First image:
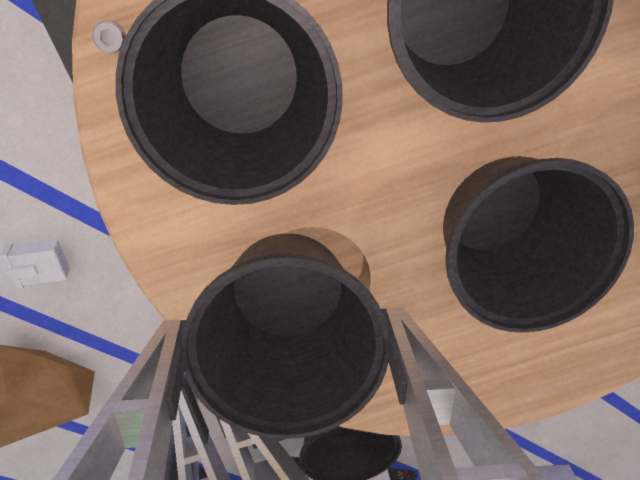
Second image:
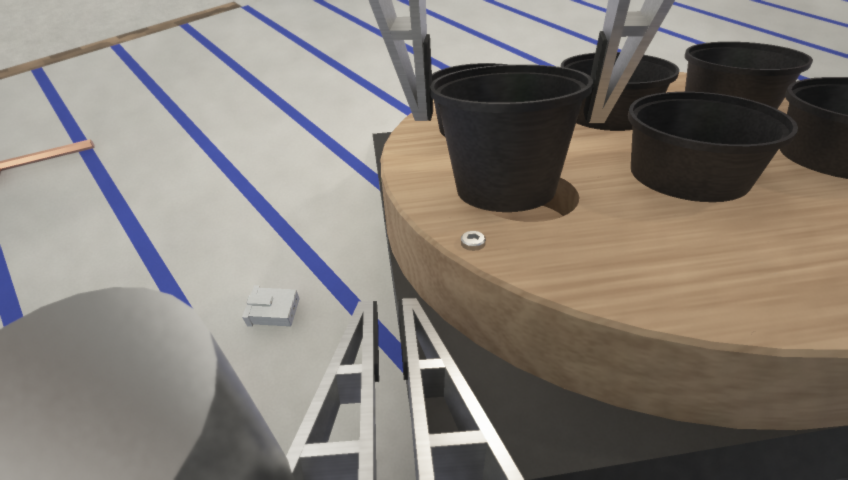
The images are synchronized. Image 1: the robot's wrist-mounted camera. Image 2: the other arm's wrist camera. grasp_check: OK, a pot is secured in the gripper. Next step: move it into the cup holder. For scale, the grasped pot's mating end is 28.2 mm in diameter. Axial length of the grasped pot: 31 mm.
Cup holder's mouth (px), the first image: (310, 283)
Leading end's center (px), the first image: (287, 287)
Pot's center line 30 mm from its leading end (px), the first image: (286, 352)
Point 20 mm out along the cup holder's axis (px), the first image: (316, 327)
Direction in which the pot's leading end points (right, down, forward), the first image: [-0.05, -0.35, 0.94]
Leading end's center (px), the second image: (505, 189)
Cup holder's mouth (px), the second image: (525, 193)
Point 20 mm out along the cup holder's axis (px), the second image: (531, 128)
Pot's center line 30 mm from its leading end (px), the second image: (508, 83)
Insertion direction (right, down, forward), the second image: [0.05, 0.81, 0.59]
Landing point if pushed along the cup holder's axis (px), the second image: (505, 192)
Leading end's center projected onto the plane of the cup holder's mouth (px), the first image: (287, 284)

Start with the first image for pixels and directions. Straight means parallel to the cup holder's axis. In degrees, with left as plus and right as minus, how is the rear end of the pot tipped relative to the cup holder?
+1.8°

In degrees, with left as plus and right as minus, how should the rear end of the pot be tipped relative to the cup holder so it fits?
-1.8°

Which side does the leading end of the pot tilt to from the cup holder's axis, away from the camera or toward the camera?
Away

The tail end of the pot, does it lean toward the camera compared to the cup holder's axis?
Yes

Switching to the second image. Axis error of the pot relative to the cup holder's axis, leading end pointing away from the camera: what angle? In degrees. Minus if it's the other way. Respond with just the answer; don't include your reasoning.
-3.6
